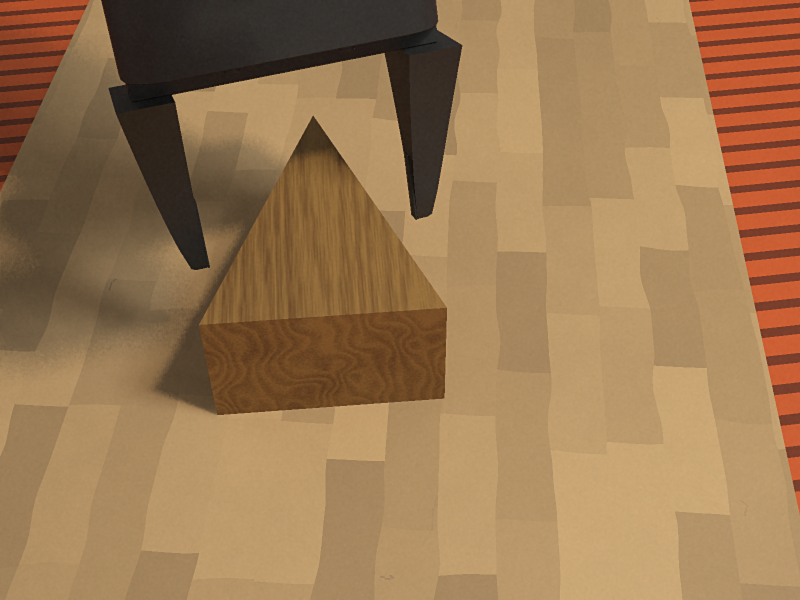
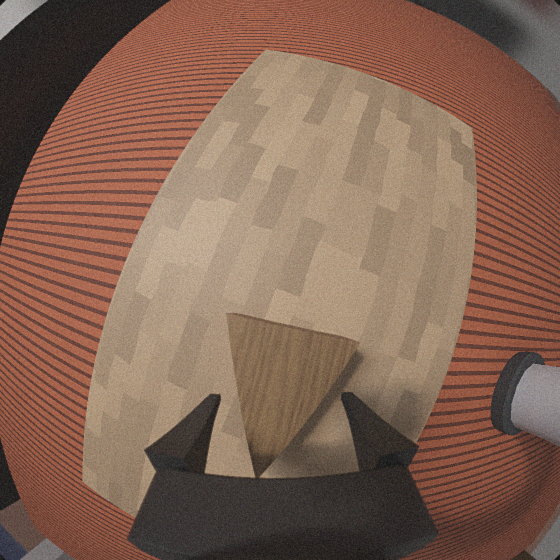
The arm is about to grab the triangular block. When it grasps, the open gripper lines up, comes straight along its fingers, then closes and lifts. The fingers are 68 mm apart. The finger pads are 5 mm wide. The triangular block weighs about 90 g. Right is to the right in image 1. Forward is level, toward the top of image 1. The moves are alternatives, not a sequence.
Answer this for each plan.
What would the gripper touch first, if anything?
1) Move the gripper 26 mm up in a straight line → Nothing
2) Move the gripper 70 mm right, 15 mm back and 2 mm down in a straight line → The triangular block
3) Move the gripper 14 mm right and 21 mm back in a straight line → The triangular block
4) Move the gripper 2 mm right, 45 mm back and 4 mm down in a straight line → The triangular block
